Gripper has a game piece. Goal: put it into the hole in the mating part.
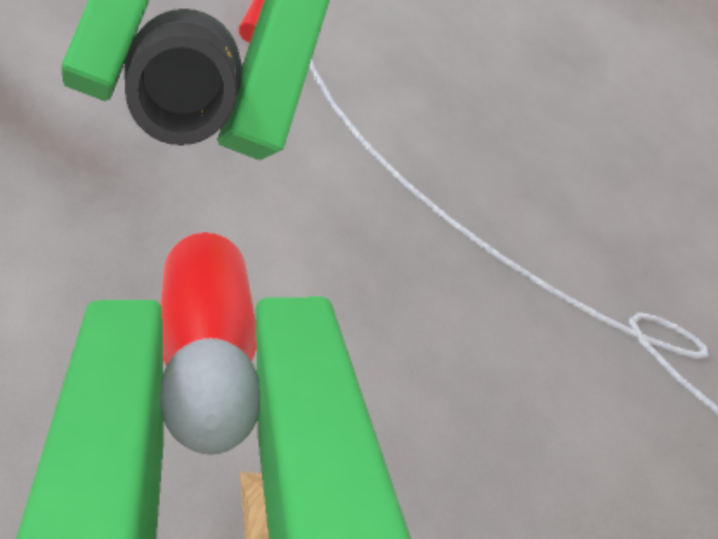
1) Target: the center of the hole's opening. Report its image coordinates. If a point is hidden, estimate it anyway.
x=180, y=89
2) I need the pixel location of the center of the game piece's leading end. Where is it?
x=205, y=273
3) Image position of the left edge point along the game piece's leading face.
x=166, y=272
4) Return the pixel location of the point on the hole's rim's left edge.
x=138, y=88
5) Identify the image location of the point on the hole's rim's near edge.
x=182, y=47
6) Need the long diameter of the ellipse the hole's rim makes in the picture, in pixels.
85 px
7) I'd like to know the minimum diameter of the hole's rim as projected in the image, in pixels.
85 px
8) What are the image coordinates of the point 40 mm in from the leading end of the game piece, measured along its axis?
x=210, y=402
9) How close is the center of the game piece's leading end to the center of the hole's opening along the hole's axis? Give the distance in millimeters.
Hard to tell from nearly end-on: probably 0 to 5 mm. A look from the side would settle it.
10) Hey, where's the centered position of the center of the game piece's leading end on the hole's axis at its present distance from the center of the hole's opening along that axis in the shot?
x=180, y=90
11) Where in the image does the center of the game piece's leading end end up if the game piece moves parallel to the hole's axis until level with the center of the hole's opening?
x=205, y=272
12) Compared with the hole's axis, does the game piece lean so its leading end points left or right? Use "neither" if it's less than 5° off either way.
neither
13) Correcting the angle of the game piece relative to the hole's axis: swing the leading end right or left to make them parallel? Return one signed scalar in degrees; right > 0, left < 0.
+1
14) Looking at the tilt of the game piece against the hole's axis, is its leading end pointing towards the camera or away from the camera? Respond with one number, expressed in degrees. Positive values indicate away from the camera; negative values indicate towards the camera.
+2
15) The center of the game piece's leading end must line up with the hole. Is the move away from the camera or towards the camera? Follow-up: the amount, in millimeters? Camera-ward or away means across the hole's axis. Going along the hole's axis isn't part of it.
Towards, 29 mm
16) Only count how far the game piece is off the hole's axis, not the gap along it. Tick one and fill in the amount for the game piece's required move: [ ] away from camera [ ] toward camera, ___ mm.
Toward camera, 29 mm
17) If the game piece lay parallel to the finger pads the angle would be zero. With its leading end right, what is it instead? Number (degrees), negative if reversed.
-1
